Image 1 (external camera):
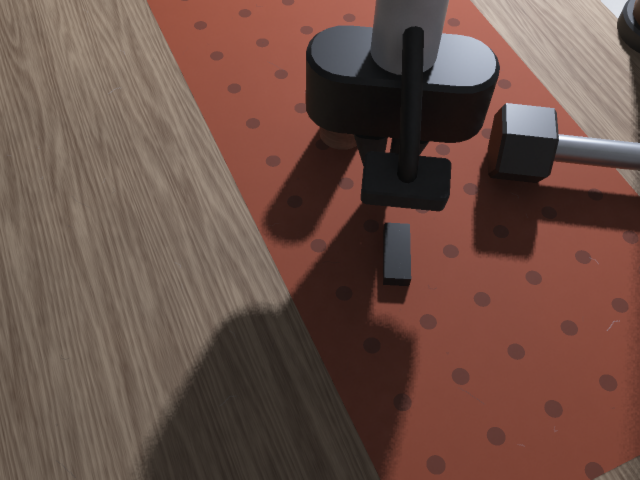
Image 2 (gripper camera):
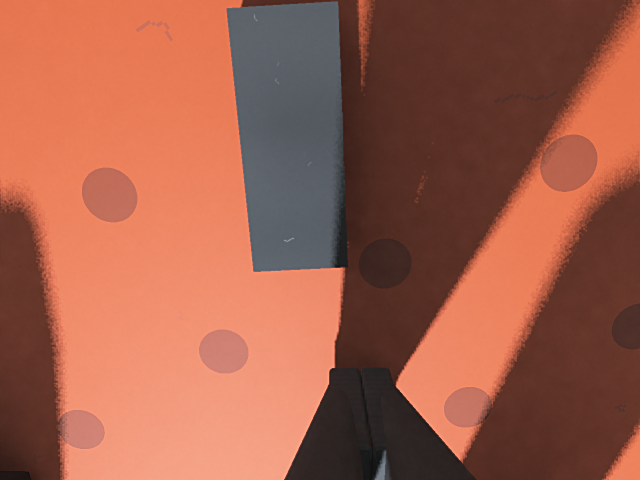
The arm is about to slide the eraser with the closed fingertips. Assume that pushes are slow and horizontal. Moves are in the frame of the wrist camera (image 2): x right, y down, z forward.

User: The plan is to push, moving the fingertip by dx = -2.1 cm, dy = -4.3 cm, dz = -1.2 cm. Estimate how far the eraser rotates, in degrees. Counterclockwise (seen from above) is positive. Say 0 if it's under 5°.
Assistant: -6

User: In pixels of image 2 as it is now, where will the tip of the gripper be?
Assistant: (277, 237)

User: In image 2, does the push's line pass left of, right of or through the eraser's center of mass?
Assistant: Left of it
